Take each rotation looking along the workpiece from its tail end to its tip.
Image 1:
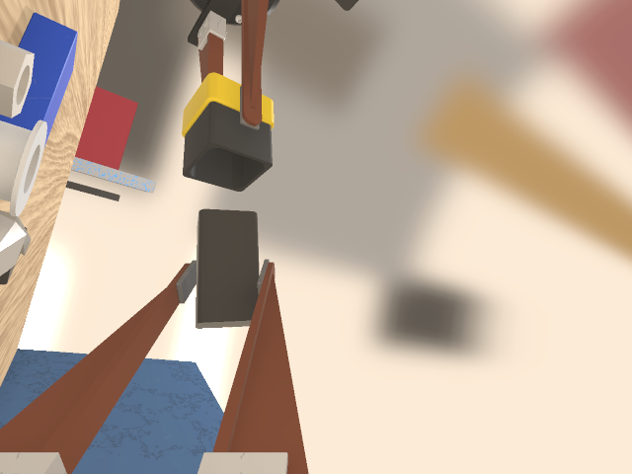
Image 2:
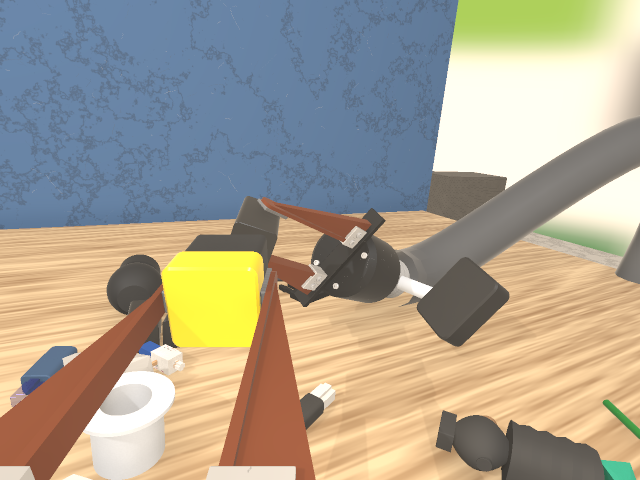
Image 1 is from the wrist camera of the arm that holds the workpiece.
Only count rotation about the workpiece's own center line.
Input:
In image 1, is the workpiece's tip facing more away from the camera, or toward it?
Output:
Away

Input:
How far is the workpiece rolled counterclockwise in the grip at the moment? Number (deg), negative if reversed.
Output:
-20

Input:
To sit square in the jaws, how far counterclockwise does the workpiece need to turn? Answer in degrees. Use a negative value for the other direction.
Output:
20
